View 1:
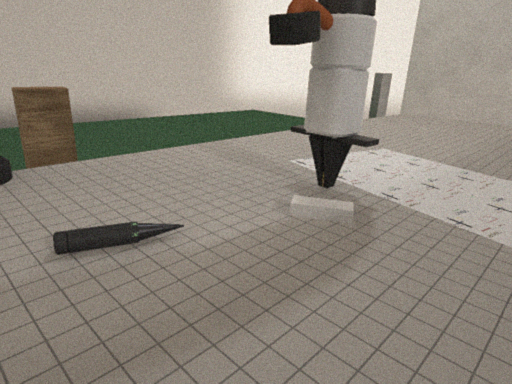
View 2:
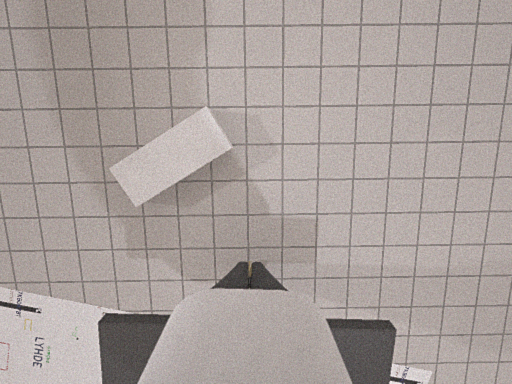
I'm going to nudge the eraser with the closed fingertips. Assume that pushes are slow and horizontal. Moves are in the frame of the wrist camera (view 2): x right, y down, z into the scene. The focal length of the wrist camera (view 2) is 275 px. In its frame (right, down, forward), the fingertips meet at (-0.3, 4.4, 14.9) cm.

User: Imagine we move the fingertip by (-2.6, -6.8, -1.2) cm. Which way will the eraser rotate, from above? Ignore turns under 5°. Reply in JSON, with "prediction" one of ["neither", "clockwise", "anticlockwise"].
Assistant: {"prediction": "anticlockwise"}

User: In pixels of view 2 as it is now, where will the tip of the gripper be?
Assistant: (196, 143)

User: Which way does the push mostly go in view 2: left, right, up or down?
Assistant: up

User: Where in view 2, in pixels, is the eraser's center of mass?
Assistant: (173, 157)

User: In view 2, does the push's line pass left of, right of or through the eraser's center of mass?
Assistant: Right of it
